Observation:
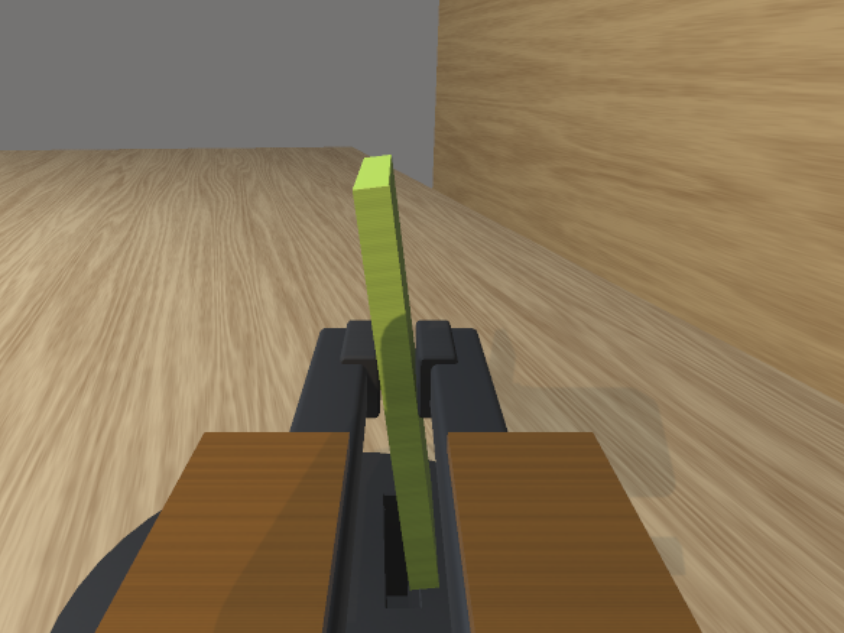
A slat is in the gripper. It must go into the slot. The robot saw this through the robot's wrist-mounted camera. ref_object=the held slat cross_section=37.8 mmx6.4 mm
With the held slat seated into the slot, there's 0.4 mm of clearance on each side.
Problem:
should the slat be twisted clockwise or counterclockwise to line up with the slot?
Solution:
counterclockwise
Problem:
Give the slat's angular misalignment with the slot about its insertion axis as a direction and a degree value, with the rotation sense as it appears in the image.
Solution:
clockwise 2 deg
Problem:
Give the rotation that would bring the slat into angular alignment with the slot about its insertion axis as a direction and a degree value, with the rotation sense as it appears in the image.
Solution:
anticlockwise 2 deg
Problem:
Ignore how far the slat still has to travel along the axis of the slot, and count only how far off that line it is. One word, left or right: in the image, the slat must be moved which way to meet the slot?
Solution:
left
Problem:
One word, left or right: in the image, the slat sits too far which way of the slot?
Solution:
right
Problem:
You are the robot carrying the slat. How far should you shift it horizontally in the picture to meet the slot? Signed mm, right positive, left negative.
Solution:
-5.1 mm
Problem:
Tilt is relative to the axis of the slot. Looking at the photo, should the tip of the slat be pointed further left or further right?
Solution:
It should be pointed further left.
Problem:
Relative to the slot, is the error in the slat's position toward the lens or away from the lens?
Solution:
Away from the lens
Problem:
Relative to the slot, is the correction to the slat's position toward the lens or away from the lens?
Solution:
Toward the lens
